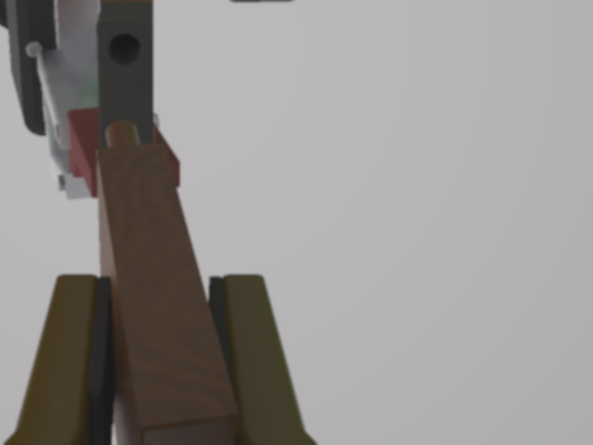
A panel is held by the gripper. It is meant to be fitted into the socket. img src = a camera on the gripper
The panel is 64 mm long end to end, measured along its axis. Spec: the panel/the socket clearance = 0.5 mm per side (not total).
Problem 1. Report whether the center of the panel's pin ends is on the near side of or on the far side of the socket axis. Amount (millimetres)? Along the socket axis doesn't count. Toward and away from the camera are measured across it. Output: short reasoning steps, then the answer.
Tip at (121, 191), socket at (126, 116)
Gap along the axis ≈ 15.3 mm
Pushed straight in, it lands at (124, 153)
Its miss has a component of 37.8 px to the far side
Scale that way ≈ 4.38 px/mm
Offset = 37.8 / 4.38 = 8.6 mm
Answer: 8.6 mm to the far side

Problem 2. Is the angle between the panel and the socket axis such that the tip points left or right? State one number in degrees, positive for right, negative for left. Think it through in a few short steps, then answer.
Tip at (121, 191)
50 mm back along its center line: (166, 431)
If it were straight, that would be at (106, 384)
The difference has a component of 64.4 px right
At about 7.38 px/mm, that's 64.4 / 7.38 = 8.7 mm
Its back end leans asin(8.7 / 50) = 10° that way, so its tip points left
Answer: -10

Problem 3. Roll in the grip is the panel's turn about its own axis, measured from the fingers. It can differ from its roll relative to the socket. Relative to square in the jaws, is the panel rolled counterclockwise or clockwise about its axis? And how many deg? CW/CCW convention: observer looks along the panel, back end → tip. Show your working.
Across its tip, its midline runs from (107, 192) to (135, 190)
Square in the fingers, that would run from (107, 192) to (135, 189)
So it's rolled about 1° clockwise
Answer: 1 deg clockwise

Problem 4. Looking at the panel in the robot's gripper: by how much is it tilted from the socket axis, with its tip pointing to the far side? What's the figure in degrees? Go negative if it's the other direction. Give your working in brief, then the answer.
Tip at (121, 191)
50 mm back along its center line: (166, 431)
If it were straight, that would be at (106, 384)
The difference has a component of 51.3 px to the far side
At about 5.83 px/mm, that's 51.3 / 5.83 = 8.8 mm
Its back end leans asin(8.8 / 50) = 10° that way, so its tip points to the near side
Answer: -10
